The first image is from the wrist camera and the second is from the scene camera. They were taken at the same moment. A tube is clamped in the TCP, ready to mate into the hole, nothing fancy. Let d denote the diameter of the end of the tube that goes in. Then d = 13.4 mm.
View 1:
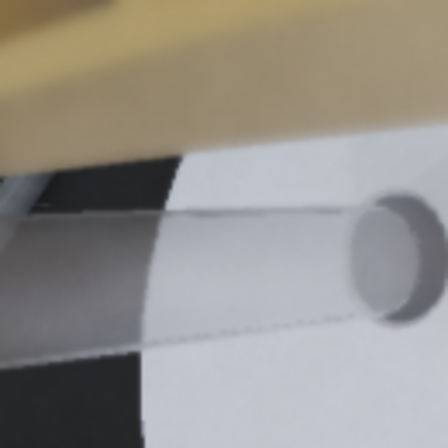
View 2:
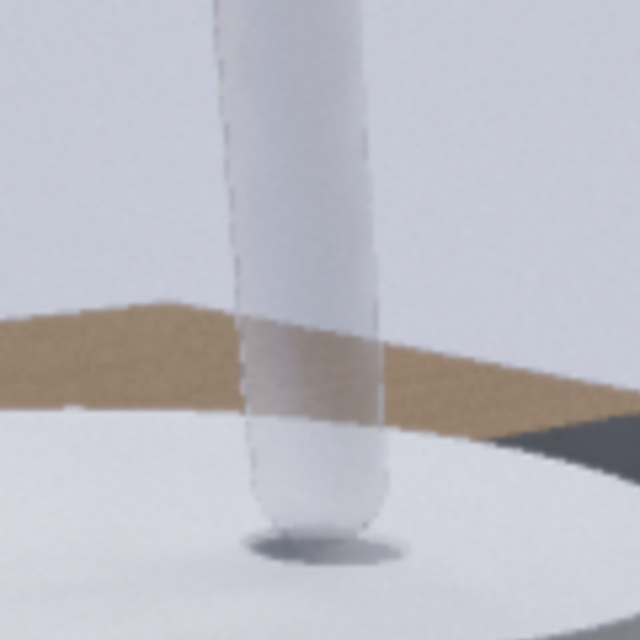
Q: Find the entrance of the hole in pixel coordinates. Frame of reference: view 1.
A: [394, 258]
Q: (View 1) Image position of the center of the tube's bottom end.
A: [394, 259]
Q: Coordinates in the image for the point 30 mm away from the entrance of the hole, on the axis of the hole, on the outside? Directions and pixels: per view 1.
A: [232, 259]
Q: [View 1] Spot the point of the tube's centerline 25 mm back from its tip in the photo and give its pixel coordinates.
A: [277, 269]
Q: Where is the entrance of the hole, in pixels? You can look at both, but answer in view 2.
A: [326, 545]
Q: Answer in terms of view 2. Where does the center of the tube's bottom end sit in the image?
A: [324, 542]
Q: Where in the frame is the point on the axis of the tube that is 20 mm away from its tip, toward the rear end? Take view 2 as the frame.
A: [309, 335]
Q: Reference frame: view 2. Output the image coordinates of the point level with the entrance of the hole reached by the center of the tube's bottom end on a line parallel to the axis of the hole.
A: [324, 545]
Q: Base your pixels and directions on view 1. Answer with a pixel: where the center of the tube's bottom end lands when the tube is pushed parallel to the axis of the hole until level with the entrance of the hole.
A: [395, 259]
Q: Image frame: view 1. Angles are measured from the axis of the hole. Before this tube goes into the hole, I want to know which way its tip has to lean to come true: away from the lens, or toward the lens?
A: Toward the lens
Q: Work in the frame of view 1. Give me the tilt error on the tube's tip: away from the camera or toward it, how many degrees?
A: Away from the camera, 5°
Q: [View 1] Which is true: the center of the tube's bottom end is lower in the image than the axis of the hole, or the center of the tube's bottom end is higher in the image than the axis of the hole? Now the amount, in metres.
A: 0.000 m
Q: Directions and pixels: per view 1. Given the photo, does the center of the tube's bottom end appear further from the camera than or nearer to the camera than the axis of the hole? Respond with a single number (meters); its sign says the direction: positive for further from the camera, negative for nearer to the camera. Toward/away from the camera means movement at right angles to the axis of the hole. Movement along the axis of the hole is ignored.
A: 0.000
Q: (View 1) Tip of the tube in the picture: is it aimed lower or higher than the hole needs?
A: higher
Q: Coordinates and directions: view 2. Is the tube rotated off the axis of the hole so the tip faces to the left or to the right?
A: right
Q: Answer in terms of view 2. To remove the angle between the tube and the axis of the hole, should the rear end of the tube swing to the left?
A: no
